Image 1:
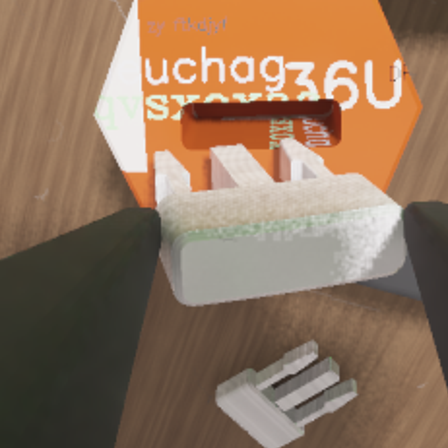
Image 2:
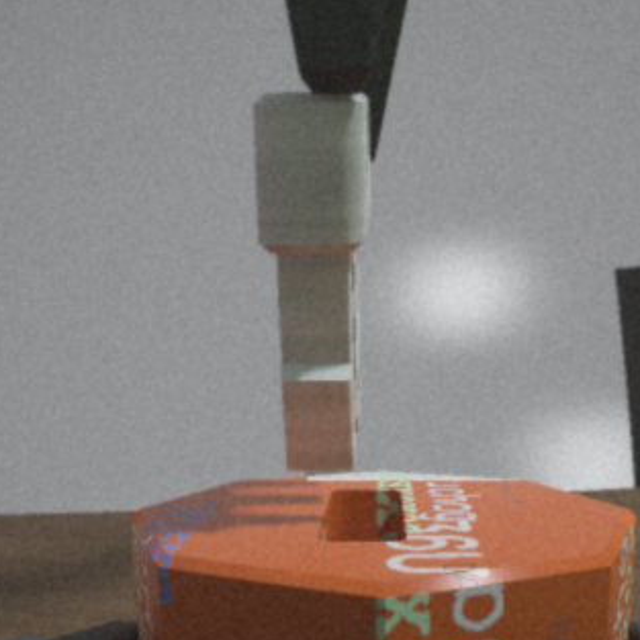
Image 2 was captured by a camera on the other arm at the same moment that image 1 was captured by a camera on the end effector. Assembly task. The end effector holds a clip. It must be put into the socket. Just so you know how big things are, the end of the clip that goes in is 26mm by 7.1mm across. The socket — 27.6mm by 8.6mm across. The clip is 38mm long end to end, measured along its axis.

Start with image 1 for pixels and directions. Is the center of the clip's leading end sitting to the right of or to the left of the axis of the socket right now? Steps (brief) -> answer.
Leading end at (226, 165), socket at (261, 125)
Gap along the axis ≈ 8.7 mm
Pushed straight in, it lands at (229, 150)
Its miss has a component of 28.9 px to the left
Scale that way ≈ 5.81 px/mm
Offset = 28.9 / 5.81 = 5.0 mm
Answer: left
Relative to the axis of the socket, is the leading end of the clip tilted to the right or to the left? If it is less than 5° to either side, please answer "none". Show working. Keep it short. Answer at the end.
Leading end at (226, 165)
30 mm back along its center line: (278, 235)
If it were straight, that would be at (213, 238)
The difference has a component of 64.7 px to the right
At about 7.8 px/mm, that's 64.7 / 7.8 = 8.3 mm
Its rear end leans asin(8.3 / 30) = 16° that way, so its leading end points to the left
Answer: left
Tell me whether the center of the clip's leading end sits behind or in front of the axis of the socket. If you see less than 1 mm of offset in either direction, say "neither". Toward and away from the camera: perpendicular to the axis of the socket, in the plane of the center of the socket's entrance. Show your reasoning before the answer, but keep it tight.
Image 1: leading end at (226, 165), socket at (261, 125)
Image 2: leading end at (327, 427), socket at (364, 512)
Let g be the gap along the axis, d the offset away from image 1's camera, and s the offset to the right in image 1
s ≈ -5.0 mm
In image 1 it looks 6.9 mm out along the axis: 0.27 g + 0.96 d + 0.06 s = 6.9
In image 2 it looks 9.7 mm out along the axis: 0.98 g + 0.03 d - 0.2 s = 9.7
Solving: g = 8.7 mm, d = 5.0 mm
Answer: behind
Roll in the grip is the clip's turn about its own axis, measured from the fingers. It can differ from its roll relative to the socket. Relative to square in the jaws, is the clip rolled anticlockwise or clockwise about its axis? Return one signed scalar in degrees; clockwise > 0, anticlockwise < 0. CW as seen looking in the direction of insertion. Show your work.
Across its leading end, its midline runs from (155, 172) to (295, 158)
Square in the fingers, that would run from (155, 172) to (295, 158)
So it's rolled about 0°
Answer: 0
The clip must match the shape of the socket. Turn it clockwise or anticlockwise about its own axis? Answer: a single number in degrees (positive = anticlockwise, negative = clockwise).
0
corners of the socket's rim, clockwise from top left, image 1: (179, 102), (341, 98), (341, 146), (182, 150)
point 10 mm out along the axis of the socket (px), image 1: (260, 141)
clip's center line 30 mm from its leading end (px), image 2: (319, 162)
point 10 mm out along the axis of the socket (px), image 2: (364, 421)
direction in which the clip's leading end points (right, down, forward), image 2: [0.01, 0.92, 0.38]
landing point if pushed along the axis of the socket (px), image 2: (328, 502)
